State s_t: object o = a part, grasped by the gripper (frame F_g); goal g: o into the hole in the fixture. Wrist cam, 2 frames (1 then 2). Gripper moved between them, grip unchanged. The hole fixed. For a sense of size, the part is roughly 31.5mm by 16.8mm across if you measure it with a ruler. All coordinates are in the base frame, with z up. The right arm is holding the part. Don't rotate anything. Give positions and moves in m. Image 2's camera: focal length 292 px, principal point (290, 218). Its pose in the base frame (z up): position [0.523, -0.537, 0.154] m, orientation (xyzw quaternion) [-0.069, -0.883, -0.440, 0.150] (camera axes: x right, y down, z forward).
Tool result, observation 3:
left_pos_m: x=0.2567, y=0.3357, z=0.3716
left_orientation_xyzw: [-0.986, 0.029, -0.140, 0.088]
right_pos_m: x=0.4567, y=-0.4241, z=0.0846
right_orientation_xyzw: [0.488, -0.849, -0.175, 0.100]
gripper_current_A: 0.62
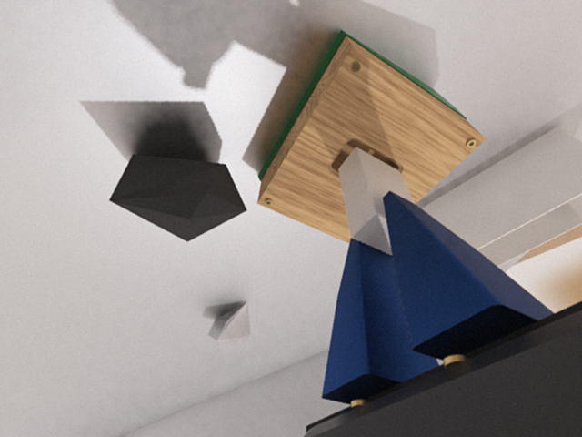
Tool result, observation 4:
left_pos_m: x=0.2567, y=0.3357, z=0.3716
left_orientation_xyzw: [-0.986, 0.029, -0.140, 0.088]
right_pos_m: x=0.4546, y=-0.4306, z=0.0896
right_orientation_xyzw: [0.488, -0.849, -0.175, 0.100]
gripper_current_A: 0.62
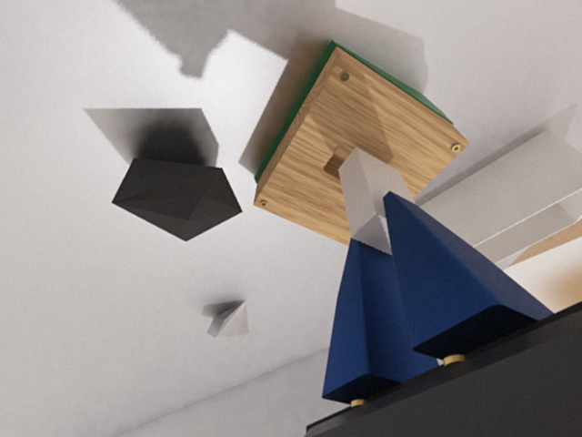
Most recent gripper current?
0.62 A
